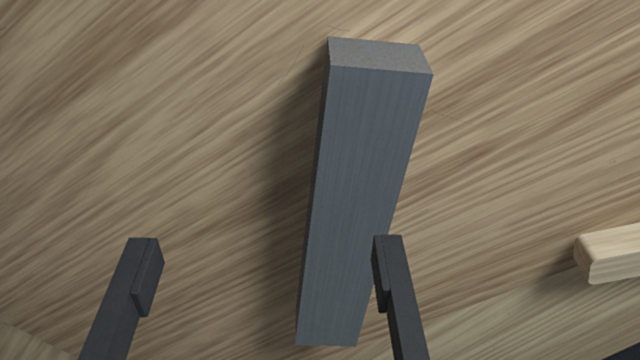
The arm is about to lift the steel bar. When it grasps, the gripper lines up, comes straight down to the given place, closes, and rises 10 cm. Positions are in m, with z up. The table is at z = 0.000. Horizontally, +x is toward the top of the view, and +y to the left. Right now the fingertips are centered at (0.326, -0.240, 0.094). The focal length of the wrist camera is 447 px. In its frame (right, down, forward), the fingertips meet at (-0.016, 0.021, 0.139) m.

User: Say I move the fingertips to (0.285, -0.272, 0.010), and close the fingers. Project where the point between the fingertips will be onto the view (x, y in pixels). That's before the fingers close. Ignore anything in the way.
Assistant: (347, 180)

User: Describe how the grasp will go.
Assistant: It swings in the fingers, since they grip too far from its center of mass.
